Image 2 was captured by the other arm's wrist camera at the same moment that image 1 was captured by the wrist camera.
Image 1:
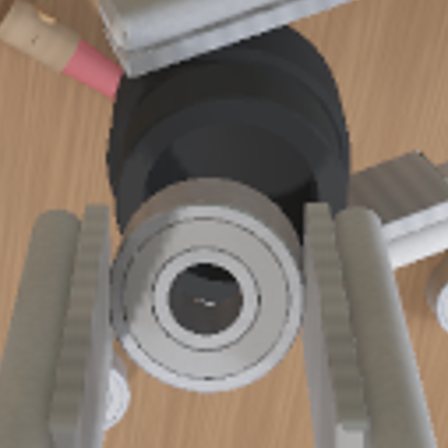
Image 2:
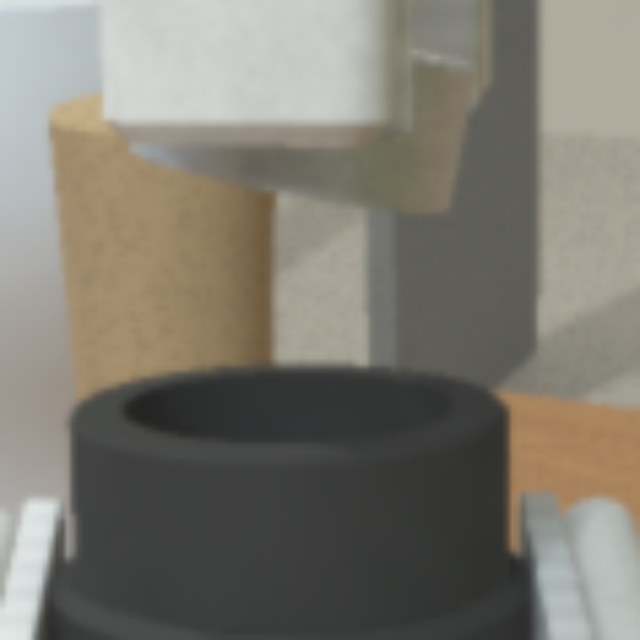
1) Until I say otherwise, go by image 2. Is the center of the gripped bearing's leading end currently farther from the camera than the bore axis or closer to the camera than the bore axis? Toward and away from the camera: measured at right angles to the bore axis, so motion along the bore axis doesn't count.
farther
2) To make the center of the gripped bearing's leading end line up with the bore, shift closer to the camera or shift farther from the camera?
closer
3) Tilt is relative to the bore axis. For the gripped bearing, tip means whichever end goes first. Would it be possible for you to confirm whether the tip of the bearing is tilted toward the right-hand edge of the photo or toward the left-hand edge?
It is tilted toward the left-hand edge.
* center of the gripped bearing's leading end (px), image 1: (209, 269)
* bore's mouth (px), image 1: (230, 204)
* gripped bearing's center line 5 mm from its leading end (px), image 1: (207, 286)
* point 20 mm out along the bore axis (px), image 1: (234, 302)
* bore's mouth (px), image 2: (289, 404)
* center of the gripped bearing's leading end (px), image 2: (289, 177)
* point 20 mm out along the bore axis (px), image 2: (284, 59)
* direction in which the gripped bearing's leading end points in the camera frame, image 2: [-0.19, 0.97, 0.17]
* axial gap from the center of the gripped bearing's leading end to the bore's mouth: 13.0 mm
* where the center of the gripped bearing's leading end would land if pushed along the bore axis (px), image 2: (292, 396)
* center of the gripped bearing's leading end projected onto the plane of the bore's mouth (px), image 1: (209, 208)
